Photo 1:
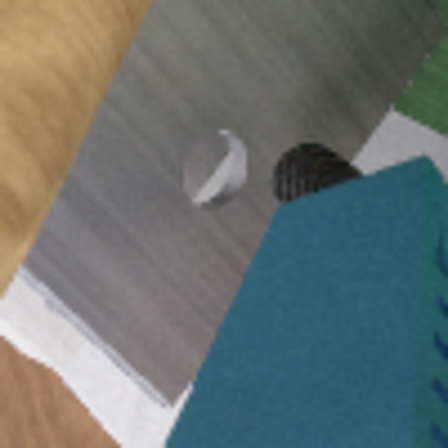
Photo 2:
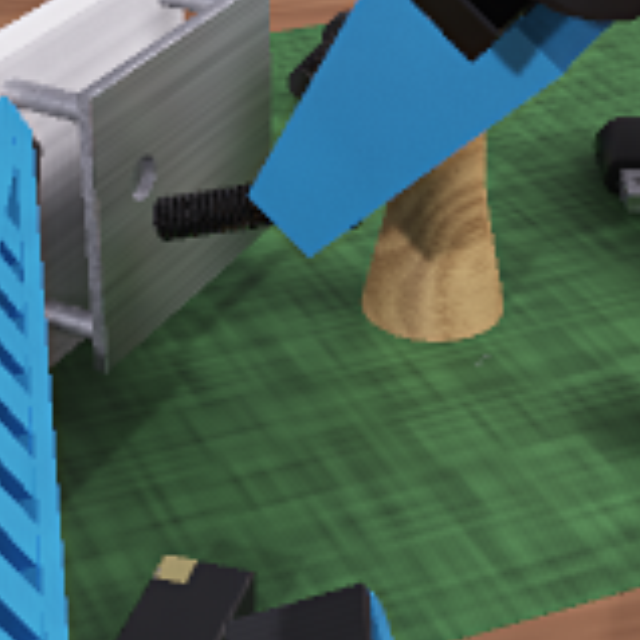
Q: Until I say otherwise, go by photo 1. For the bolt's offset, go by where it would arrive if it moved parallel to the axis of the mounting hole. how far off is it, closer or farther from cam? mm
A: farther, 6 mm

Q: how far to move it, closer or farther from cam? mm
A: closer, 6 mm

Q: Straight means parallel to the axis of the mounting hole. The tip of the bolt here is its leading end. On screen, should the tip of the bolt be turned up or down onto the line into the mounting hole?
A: down

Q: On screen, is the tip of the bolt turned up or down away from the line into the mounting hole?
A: up

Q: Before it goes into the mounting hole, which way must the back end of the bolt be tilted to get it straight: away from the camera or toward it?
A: The back end must be tilted 18° away from the camera.

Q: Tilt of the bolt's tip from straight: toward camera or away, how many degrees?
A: Away, 18°

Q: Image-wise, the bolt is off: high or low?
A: High
